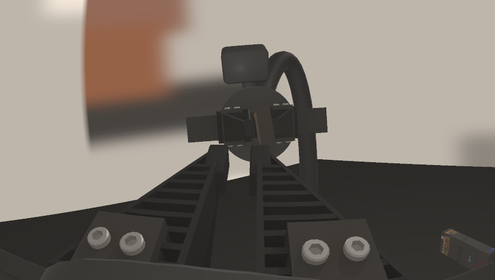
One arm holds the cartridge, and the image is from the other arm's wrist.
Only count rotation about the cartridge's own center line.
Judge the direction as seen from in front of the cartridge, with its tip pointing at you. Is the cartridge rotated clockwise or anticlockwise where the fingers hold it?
anticlockwise
